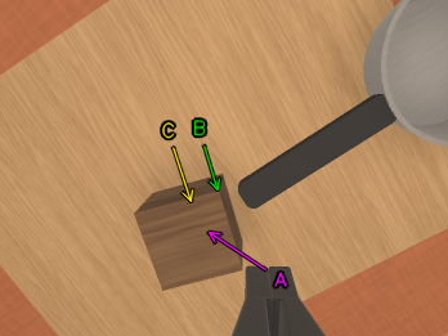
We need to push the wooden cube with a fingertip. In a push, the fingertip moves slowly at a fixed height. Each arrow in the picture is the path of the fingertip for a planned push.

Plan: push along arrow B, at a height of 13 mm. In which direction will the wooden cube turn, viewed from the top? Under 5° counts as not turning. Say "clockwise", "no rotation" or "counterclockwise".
clockwise
